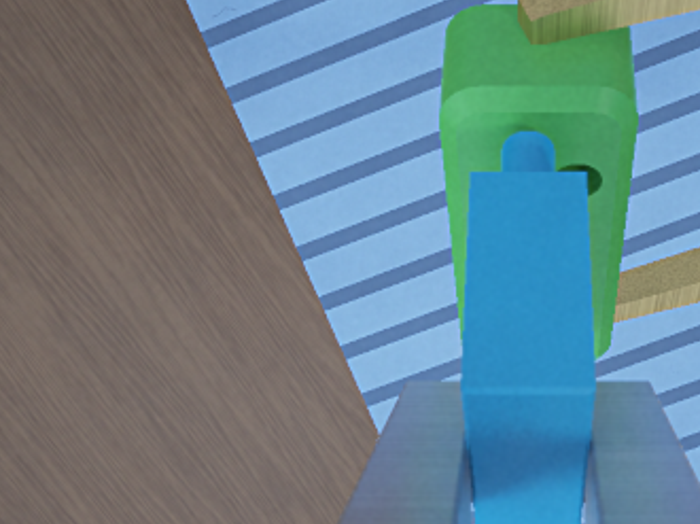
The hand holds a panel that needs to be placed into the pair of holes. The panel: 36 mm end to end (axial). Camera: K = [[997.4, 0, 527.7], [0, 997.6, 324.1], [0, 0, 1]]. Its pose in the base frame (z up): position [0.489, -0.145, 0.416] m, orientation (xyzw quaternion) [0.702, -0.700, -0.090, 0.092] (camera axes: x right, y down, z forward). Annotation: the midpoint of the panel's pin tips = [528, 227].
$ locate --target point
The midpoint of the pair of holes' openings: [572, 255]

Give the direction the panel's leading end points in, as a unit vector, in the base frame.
[0.65, 0.00, -0.76]

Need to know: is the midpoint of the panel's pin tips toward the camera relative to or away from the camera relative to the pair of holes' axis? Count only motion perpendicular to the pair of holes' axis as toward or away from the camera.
Toward

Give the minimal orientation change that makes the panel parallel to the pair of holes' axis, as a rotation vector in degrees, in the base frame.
[0, 0, 0]

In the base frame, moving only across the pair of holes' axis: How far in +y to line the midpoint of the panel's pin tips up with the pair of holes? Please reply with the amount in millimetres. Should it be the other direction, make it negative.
-5.9

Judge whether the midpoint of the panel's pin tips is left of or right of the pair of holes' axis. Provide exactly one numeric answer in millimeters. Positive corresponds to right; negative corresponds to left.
-5.6

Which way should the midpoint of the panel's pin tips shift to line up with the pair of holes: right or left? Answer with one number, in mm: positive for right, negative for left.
5.6
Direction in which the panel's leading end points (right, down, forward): [0.00, -0.83, 0.57]
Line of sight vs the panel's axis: 50°
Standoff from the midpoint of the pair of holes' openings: 2.2 mm
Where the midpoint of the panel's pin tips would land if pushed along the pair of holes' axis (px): [528, 213]
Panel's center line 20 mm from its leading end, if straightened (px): [528, 365]
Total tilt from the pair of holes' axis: 0°
